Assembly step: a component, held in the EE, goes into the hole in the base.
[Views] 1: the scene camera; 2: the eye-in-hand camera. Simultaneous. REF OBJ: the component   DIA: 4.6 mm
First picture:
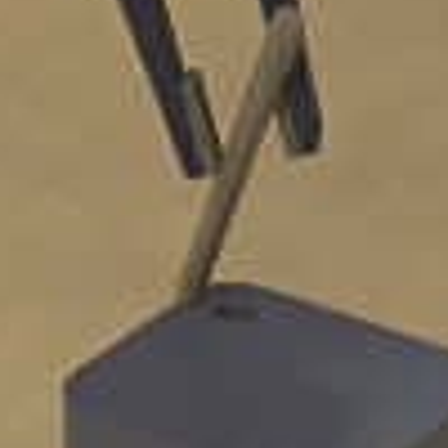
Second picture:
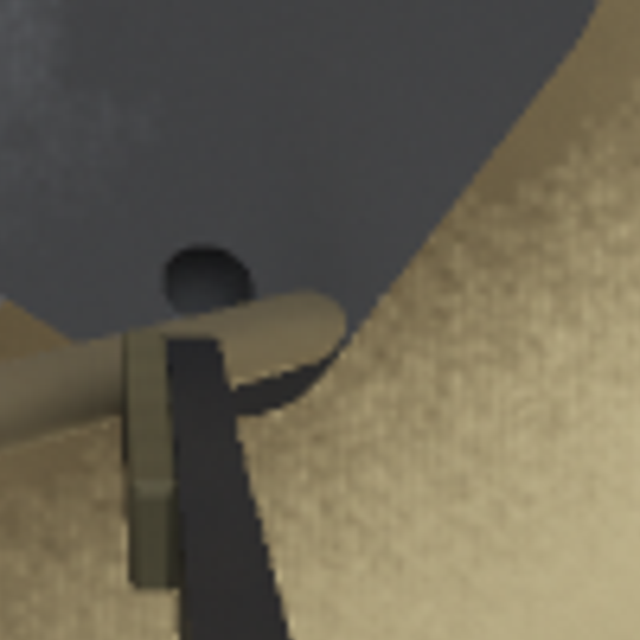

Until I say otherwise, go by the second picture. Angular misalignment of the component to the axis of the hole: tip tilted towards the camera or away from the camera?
away
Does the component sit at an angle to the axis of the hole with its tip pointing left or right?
right
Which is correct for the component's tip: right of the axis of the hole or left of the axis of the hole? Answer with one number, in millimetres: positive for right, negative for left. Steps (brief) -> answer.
Tip at (323, 322), hole at (207, 288)
Gap along the axis ≈ 1.2 mm
Pushed straight in, it lands at (326, 313)
Its miss has a component of 119.7 px right
Scale that way ≈ 15.69 px/mm
Offset = 119.7 / 15.69 = 7.6 mm
Answer: 7.6
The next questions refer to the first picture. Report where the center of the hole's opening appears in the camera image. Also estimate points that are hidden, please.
(237, 311)
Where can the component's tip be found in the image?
(186, 300)
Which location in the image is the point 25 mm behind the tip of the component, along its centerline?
(225, 193)
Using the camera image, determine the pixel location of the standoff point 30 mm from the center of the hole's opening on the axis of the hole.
(239, 131)
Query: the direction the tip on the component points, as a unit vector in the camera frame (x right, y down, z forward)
[-0.19, 0.60, 0.78]
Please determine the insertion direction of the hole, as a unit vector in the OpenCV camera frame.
[0.02, 0.87, 0.50]
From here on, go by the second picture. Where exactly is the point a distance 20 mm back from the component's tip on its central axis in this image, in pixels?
(182, 359)
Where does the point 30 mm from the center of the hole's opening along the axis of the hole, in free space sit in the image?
(91, 547)
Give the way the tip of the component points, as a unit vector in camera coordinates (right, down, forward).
[0.42, -0.05, 0.90]
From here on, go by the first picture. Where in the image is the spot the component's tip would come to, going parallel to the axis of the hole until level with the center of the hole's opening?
(186, 307)
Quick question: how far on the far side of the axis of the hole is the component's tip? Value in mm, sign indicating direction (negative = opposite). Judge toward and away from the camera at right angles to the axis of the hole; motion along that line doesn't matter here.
1.3
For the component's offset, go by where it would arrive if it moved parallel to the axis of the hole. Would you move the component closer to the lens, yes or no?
Yes
